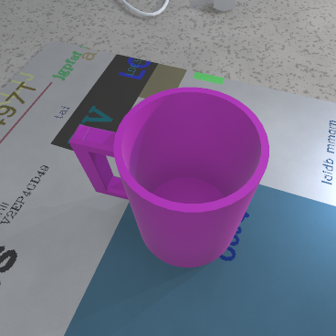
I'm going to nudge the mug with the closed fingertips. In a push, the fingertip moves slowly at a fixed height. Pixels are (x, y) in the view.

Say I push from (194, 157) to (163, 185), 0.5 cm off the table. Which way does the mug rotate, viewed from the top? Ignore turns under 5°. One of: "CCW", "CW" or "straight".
CCW
